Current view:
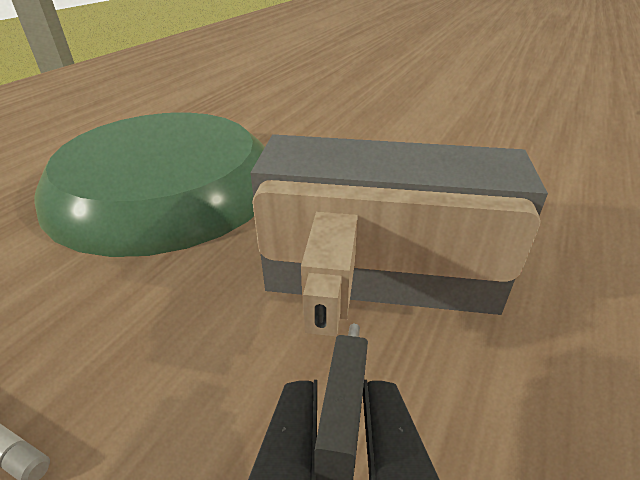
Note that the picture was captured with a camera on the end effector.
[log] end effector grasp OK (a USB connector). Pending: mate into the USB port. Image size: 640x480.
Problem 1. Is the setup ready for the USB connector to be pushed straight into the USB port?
No. Tilt the USB connector's rear end 6° away from the camera, pivoting on its tip. Move the USB connector 8.9 mm left. Then slide it straight in.
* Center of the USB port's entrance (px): [320, 316]
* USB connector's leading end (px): [354, 335]
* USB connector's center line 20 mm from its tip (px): [343, 405]
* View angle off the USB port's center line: 49°
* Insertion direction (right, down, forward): [0.14, -0.61, 0.78]
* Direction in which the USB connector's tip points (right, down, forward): [0.16, -0.53, 0.84]
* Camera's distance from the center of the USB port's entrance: 10.8 cm
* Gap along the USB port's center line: 4.2 mm
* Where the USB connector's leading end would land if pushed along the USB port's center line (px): [355, 322]
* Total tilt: 6°
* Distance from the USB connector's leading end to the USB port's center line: 8.9 mm
